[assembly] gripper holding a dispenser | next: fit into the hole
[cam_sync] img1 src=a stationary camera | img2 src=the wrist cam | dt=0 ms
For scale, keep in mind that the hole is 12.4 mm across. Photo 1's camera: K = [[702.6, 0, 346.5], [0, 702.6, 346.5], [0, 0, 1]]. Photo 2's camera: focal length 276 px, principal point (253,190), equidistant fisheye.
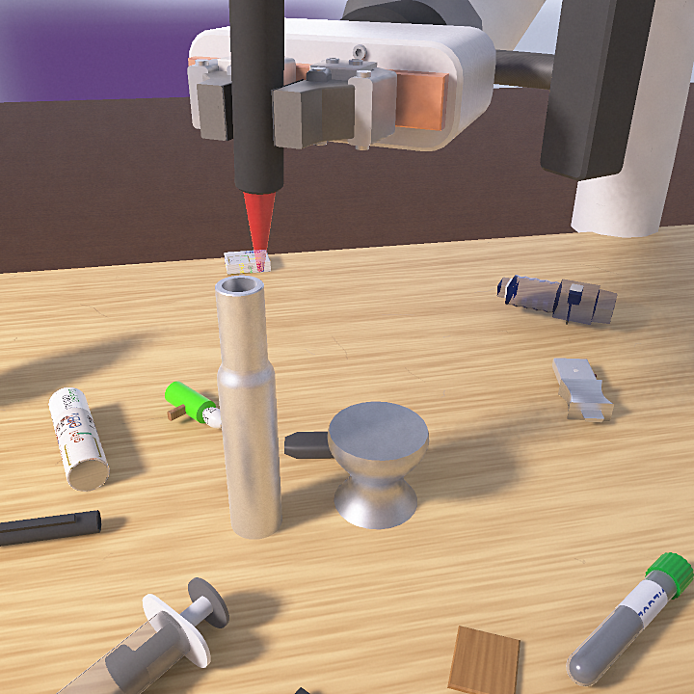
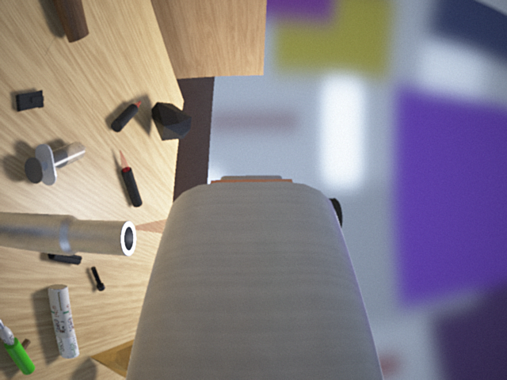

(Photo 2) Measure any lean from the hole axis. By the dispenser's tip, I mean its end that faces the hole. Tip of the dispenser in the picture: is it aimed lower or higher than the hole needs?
lower

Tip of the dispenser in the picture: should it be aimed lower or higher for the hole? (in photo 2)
higher

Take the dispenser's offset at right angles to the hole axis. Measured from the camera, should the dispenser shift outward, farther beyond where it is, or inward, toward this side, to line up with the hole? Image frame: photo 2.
Outward

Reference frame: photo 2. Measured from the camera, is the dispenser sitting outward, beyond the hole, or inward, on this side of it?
Inward

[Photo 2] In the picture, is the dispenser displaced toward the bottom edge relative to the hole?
No

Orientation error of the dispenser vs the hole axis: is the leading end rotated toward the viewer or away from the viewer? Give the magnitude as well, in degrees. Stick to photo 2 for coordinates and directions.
Away, 2°
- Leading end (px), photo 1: (260,270)
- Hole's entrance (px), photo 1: (239,284)
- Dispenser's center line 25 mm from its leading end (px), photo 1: (259,201)
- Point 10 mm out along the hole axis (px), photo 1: (237,258)
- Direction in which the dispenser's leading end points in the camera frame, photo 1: [-0.05, 0.85, 0.53]
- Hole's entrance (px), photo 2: (129,238)
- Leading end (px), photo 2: (135,227)
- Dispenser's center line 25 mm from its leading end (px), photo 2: (187,225)
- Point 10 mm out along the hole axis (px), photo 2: (147,239)
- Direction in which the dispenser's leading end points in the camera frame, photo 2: [-1.00, 0.07, 0.01]
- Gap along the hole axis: 7 mm
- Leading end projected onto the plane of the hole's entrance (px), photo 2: (123,227)
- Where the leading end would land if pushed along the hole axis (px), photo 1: (261,287)

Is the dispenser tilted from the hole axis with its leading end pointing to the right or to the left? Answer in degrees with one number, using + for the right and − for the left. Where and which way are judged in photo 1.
-2

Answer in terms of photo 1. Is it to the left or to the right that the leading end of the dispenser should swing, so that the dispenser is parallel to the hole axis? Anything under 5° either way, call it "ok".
ok

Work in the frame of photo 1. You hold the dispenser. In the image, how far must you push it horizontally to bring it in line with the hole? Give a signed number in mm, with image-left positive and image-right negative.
+8 mm

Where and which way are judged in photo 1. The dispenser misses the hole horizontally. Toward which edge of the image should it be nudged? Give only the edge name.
left
